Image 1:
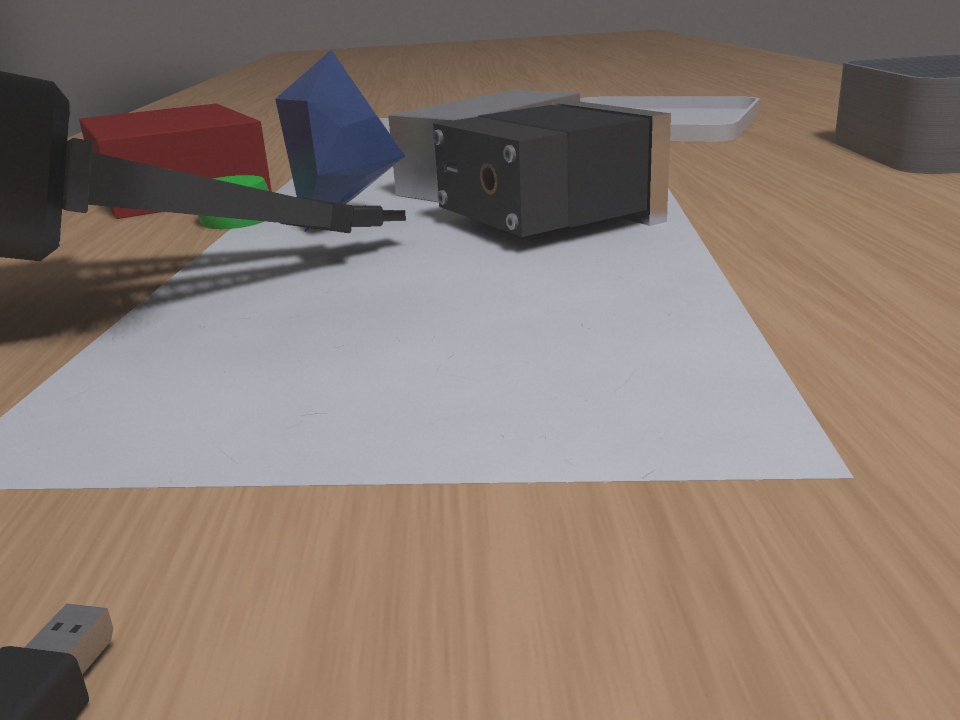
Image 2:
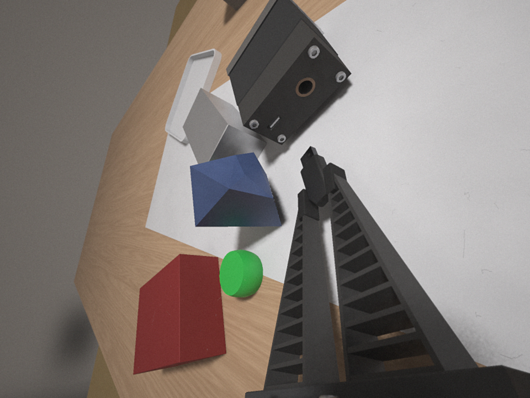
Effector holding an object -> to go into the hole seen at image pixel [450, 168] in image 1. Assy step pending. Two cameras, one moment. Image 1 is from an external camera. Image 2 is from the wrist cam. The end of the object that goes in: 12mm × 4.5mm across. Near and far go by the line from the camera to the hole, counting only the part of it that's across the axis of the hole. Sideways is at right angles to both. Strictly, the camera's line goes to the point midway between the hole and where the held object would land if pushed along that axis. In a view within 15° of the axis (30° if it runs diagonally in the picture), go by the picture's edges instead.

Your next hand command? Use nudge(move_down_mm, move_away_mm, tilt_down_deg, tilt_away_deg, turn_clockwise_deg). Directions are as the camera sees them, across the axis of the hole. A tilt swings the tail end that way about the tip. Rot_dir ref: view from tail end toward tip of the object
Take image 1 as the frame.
nudge(-15.9, 3.3, 9, 5, 9)
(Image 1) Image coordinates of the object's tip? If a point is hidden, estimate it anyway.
(399, 215)
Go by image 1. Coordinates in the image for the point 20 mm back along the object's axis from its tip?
(357, 216)
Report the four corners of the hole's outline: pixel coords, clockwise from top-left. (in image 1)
(443, 160), (457, 164), (457, 175), (444, 171)
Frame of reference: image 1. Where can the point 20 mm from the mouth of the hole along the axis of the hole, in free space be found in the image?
(410, 174)
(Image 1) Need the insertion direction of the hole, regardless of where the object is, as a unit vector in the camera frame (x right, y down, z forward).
[0.85, -0.26, 0.46]
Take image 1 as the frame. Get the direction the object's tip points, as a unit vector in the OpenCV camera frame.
[0.82, -0.11, 0.56]
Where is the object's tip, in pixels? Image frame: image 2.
(307, 153)
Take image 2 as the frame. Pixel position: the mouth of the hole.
(274, 122)
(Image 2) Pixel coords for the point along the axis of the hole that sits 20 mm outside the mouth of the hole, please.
(281, 141)
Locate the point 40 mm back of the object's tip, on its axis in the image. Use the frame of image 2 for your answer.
(323, 196)
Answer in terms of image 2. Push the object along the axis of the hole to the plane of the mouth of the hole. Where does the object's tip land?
(294, 124)
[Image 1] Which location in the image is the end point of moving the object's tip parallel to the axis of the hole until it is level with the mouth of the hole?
(460, 203)
